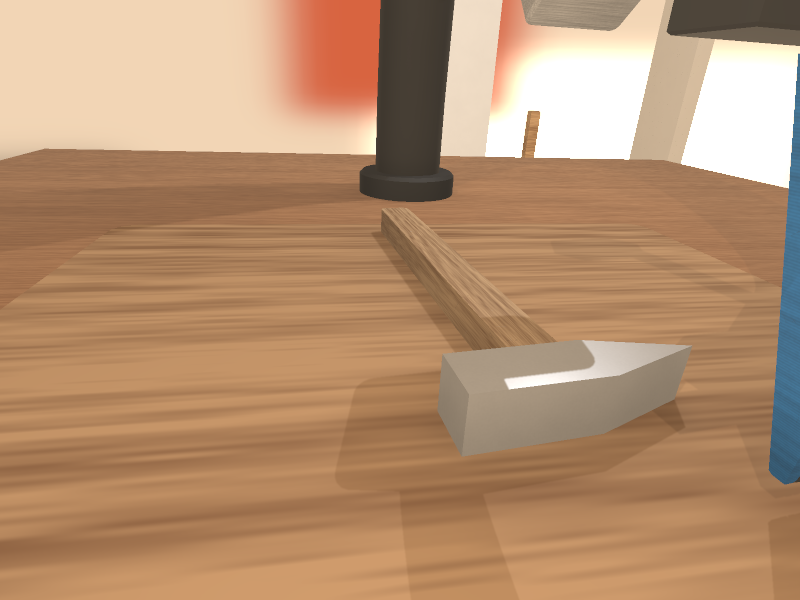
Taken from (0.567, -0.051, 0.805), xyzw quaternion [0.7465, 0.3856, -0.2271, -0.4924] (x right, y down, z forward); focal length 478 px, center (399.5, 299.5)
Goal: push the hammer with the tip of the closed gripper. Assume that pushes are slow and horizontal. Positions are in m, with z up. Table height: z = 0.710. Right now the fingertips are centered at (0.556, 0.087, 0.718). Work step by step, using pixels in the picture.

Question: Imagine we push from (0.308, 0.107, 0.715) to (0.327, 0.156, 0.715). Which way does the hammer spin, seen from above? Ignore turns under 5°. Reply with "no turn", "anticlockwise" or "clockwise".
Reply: Center of mass: (528, 364)
Path: (349, 232) to (425, 229)
Looking along the push, its line passes 0.178 m left of the center of mass.
Pushing on the left turns it clockwise.
Answer: clockwise
